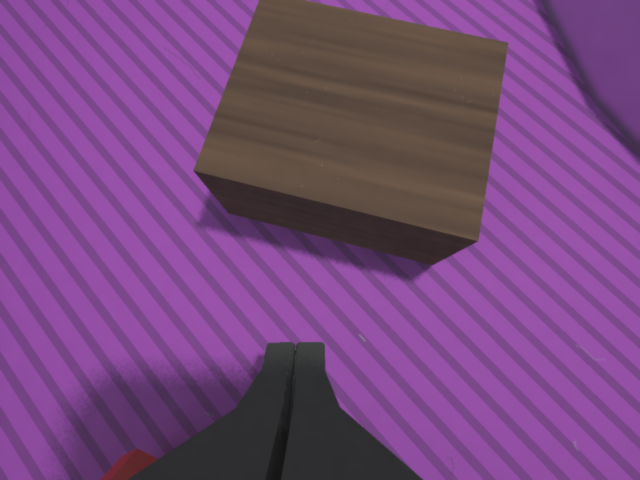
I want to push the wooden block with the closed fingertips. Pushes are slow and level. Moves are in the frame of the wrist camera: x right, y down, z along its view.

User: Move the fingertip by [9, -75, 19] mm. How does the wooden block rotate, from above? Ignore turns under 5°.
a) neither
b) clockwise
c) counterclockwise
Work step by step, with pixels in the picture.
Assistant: The push goes from [296, 361] to [326, 119].
In the picture, it goes mostly up.
The center of mass is at [353, 137]. Projected to the push's height, it's at [354, 131].
The push's line passes left of the center of mass.
Pushing up, left of the center of mass, turns it clockwise.
Answer: b

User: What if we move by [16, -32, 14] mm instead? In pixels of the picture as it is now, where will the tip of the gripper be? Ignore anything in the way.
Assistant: [350, 247]
